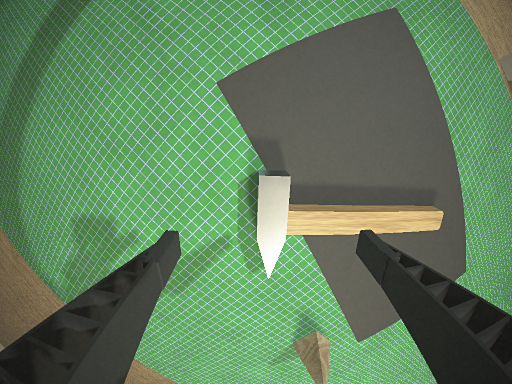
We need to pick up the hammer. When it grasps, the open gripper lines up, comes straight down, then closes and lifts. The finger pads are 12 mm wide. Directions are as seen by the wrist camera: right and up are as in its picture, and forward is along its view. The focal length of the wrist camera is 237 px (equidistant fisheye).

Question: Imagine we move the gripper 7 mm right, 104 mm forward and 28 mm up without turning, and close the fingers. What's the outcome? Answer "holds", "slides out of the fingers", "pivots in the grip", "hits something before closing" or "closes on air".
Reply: holds

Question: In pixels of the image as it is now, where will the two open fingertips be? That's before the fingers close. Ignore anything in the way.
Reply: [220, 191] and [321, 192]

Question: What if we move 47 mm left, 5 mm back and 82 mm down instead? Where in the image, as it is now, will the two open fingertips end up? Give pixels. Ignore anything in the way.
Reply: [125, 353] and [272, 368]

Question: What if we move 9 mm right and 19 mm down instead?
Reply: [197, 276] and [367, 271]

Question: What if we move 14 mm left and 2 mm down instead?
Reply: [157, 245] and [334, 247]

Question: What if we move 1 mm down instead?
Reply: [180, 244] and [357, 243]

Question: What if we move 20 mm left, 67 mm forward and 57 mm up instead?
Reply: [182, 157] and [301, 157]

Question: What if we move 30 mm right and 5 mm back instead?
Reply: [233, 246] and [403, 240]

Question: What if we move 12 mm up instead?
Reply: [179, 222] and [358, 221]

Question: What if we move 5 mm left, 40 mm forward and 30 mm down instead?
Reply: [192, 271] and [326, 270]
